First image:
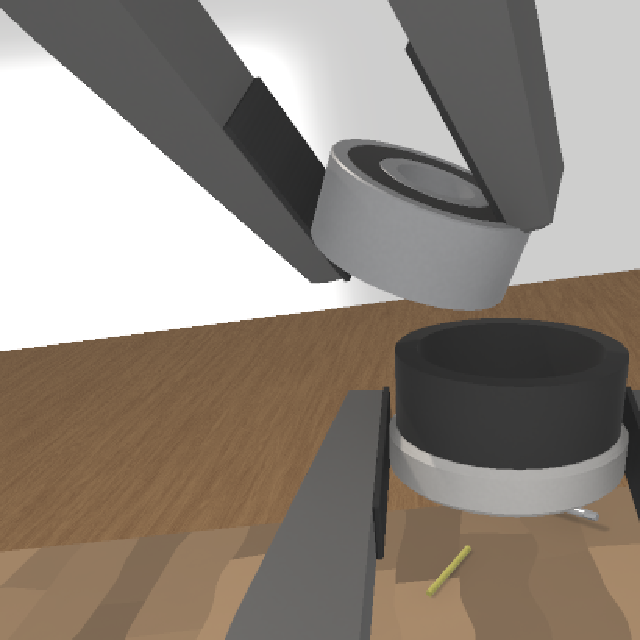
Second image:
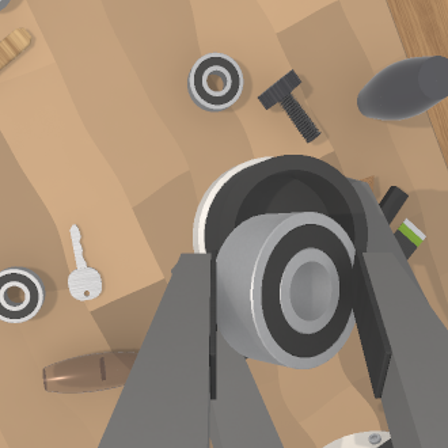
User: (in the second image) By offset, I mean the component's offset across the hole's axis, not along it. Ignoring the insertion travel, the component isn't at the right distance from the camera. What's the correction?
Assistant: Move it farther from the camera.
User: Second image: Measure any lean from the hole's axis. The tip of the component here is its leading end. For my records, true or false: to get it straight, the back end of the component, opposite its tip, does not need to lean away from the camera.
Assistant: True
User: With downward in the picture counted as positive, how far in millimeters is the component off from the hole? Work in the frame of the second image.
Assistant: +14 mm
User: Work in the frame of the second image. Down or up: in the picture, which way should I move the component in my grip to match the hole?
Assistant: up
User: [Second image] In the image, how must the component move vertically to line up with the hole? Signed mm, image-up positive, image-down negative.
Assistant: +14 mm
